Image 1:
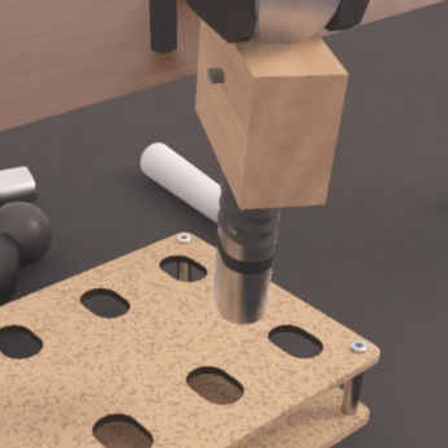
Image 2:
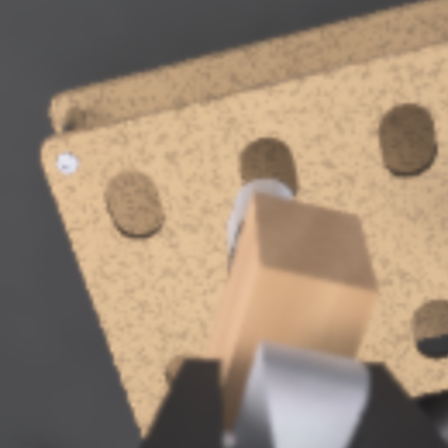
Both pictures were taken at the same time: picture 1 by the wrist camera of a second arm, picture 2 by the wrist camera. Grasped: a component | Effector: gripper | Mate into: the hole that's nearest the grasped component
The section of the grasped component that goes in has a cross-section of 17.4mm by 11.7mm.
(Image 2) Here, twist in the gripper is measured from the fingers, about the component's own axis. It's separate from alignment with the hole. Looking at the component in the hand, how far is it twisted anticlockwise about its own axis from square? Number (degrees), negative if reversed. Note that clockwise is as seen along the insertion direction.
-13
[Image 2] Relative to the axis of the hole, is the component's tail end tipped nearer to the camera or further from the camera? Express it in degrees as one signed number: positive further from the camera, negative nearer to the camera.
-5
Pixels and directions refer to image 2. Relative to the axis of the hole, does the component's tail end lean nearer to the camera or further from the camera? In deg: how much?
nearer, 5°
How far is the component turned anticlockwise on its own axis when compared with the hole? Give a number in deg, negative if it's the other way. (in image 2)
-28
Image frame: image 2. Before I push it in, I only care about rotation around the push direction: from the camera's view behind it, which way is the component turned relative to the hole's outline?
Clockwise
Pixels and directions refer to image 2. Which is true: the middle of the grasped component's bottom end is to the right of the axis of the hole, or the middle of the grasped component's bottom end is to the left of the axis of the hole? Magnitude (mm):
left, 2.9 mm
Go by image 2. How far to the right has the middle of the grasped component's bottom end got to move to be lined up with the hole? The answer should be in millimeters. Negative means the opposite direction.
2.9
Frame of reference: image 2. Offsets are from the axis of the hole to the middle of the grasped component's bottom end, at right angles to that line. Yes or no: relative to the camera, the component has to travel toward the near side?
No
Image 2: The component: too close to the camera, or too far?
Too close
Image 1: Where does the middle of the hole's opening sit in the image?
(214, 385)
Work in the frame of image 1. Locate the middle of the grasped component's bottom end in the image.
(238, 303)
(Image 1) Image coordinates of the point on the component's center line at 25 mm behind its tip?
(248, 216)
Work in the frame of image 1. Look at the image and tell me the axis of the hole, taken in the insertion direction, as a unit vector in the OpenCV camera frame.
[-0.02, 0.78, 0.63]
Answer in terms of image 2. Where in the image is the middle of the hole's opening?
(268, 174)
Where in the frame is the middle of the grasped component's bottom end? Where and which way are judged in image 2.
(260, 218)
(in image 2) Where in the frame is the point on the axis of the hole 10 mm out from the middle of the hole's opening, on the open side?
(271, 195)
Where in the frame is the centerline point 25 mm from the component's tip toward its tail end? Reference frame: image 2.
(265, 275)
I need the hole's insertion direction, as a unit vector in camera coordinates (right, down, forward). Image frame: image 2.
[-0.01, -0.59, 0.81]
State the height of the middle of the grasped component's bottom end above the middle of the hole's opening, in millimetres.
28.4 mm
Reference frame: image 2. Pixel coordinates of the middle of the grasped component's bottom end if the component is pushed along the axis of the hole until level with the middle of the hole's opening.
(252, 154)
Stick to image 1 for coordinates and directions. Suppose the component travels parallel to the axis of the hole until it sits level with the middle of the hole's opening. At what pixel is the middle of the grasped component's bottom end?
(235, 391)
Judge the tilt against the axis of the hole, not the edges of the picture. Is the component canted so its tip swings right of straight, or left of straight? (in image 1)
Left
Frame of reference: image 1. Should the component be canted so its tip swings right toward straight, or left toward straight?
Right
